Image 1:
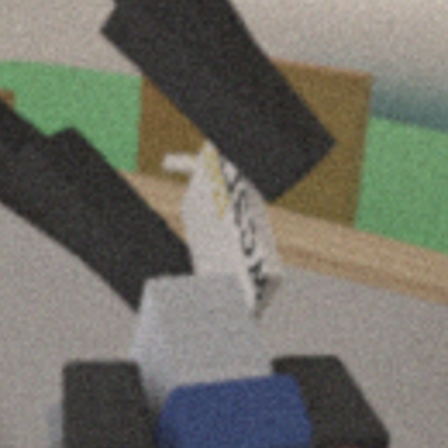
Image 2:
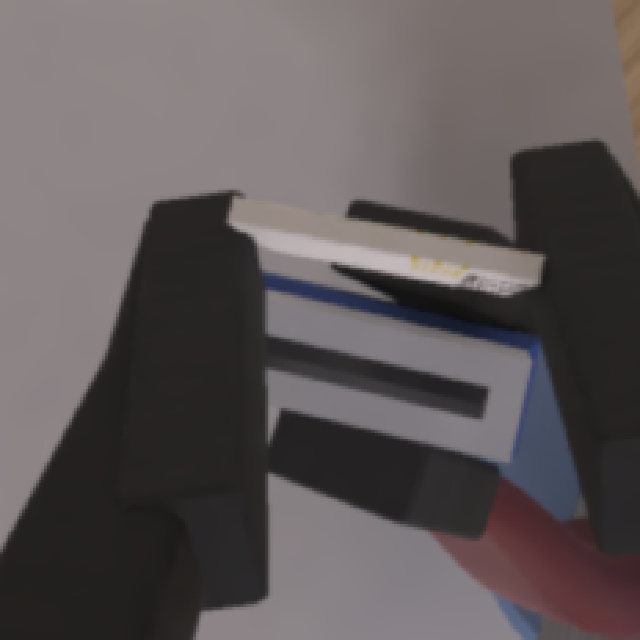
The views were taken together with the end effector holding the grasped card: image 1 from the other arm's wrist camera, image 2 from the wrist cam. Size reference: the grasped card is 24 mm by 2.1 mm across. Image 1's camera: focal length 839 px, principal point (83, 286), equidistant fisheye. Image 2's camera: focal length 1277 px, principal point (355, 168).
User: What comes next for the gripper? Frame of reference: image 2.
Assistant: Swing the grasped card's tail end 3 deg to the left and 4 deg toward the bottom of the picture, pivoting on its leading end. Shift the grasped card 2.6 mm to the left and 11.5 mm toward the bottom of the picture. Then push it straight in.

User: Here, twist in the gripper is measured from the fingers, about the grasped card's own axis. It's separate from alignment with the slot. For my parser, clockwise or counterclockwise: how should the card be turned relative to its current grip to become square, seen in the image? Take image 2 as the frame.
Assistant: counterclockwise

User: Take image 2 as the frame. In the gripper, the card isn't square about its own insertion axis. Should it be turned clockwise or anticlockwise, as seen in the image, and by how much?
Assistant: anticlockwise, 19°
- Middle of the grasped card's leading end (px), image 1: (247, 331)
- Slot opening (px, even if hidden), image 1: (167, 355)
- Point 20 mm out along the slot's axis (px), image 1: (134, 237)
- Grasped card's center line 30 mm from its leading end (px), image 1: (206, 166)
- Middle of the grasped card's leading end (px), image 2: (388, 262)
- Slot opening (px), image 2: (364, 374)
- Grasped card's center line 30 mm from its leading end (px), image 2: (385, 241)
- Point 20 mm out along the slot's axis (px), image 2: (346, 397)
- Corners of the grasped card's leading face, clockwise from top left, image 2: (273, 229), (508, 275), (504, 295), (269, 249)
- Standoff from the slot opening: 2.5 mm
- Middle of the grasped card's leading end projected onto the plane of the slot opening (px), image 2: (390, 262)
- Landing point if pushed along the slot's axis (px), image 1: (253, 346)

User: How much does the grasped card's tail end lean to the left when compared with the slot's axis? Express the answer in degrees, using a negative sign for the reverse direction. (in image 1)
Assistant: -5

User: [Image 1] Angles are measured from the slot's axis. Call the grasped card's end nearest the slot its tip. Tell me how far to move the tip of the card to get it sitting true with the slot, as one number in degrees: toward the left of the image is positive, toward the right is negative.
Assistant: -5°
